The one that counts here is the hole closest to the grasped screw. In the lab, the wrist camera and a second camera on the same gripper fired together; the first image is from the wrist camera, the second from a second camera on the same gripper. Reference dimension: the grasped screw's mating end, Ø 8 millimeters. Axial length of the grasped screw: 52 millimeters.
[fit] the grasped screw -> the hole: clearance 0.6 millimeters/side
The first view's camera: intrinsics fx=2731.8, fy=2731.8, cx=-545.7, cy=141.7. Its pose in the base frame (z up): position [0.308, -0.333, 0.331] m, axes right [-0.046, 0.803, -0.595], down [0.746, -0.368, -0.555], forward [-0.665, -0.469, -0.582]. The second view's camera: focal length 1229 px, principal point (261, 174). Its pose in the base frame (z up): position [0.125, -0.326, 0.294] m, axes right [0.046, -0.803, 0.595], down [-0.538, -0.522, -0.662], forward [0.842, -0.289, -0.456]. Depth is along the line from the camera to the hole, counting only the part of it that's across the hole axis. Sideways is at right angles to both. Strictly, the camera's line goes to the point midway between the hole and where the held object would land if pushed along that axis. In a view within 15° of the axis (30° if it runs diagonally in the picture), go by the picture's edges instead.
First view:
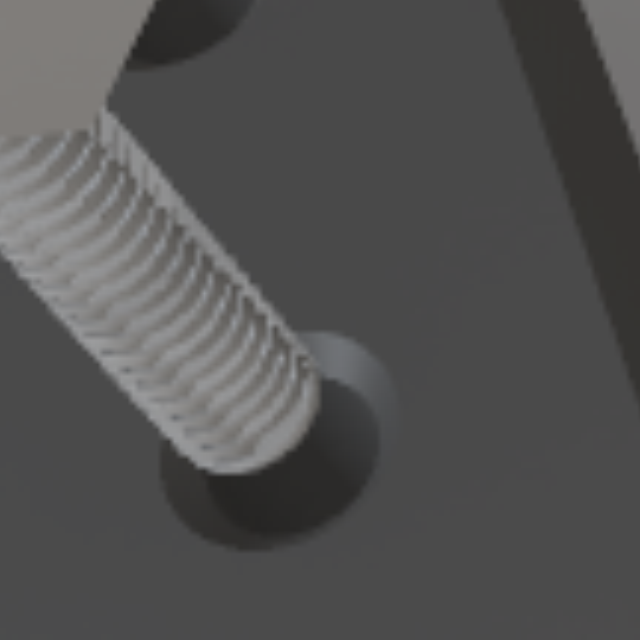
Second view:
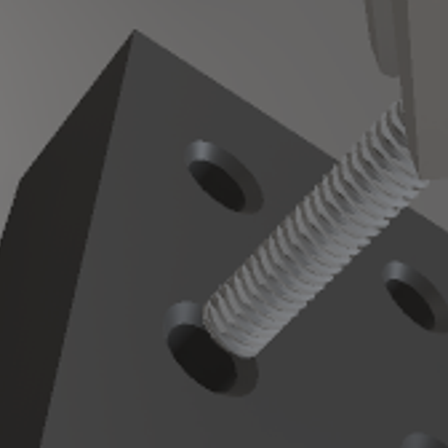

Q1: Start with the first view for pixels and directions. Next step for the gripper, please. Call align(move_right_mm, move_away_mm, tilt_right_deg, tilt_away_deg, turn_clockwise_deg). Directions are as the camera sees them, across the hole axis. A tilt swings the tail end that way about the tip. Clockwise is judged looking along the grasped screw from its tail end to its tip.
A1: align(0.1, 0.1, 0, 0, 0)
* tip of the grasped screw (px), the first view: (248, 408)
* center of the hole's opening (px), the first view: (276, 438)
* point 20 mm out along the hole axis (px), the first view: (94, 224)
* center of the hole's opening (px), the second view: (211, 348)
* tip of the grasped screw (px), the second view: (229, 329)
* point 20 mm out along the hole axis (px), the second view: (326, 228)
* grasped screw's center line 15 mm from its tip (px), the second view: (316, 240)
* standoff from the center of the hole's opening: 3.3 mm
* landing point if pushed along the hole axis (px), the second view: (212, 348)
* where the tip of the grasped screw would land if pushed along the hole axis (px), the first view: (276, 440)
